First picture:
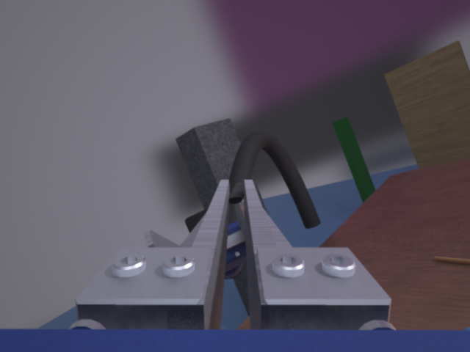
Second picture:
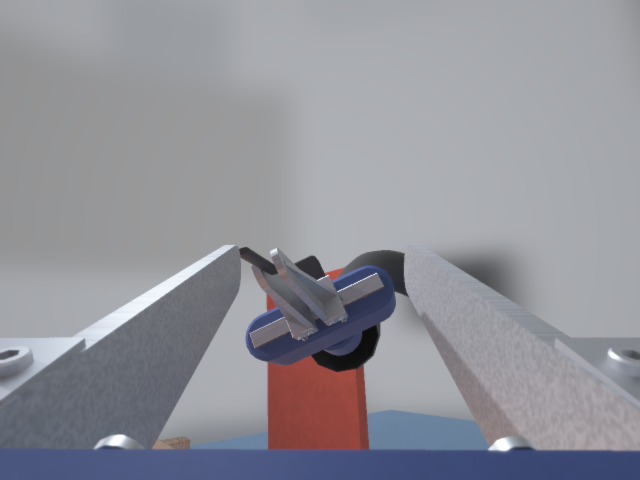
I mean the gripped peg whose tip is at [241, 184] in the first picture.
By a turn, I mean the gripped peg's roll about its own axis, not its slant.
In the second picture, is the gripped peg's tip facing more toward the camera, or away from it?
Toward
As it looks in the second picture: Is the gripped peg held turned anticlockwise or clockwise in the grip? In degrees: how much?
10° clockwise
